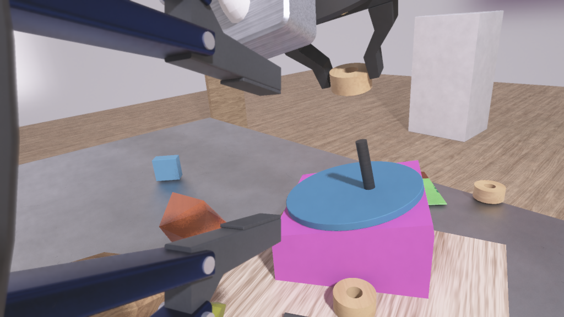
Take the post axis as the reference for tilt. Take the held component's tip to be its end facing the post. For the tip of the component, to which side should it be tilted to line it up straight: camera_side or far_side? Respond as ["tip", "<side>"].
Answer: ["tip", "camera_side"]
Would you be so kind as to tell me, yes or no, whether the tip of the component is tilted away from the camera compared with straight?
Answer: Yes
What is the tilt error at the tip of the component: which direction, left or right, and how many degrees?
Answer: Left, 5°
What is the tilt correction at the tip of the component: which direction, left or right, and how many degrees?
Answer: Right, 5°
